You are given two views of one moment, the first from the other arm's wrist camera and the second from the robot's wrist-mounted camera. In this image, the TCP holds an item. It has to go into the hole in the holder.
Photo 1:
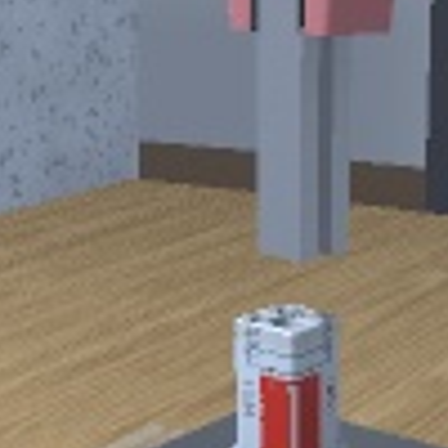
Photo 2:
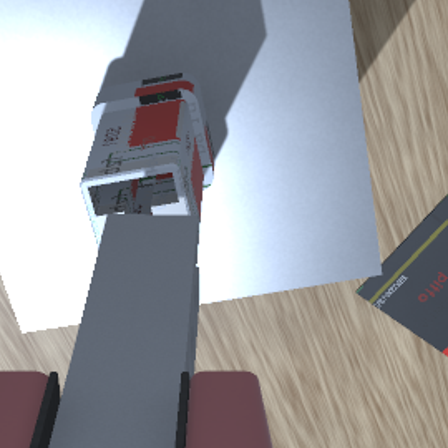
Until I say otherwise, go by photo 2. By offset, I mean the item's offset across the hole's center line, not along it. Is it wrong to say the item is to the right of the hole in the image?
No
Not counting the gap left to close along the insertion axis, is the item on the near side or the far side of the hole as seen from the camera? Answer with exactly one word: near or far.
near
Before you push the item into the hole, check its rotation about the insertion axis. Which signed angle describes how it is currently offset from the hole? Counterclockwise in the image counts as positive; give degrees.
-11°
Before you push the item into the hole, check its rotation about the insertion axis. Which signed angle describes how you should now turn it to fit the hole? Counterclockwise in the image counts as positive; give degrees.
+11°
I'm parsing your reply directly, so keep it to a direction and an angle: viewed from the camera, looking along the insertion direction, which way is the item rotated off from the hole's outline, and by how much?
clockwise 11°
